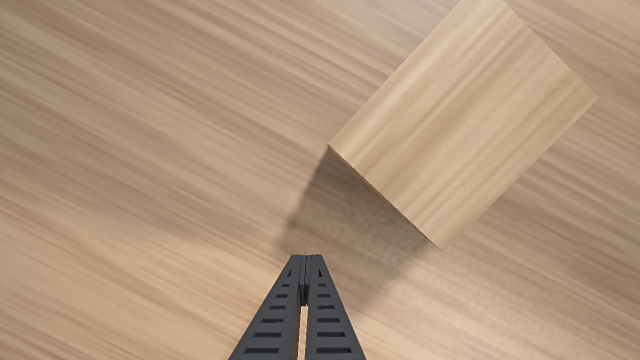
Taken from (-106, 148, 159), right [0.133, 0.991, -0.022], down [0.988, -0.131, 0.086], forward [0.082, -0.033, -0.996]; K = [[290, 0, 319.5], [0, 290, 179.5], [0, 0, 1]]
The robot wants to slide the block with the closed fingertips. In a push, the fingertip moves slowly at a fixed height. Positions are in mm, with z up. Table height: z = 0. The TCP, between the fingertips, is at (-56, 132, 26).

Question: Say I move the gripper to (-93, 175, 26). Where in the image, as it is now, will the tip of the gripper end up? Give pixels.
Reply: (389, 176)

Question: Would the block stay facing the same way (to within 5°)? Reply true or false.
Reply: true
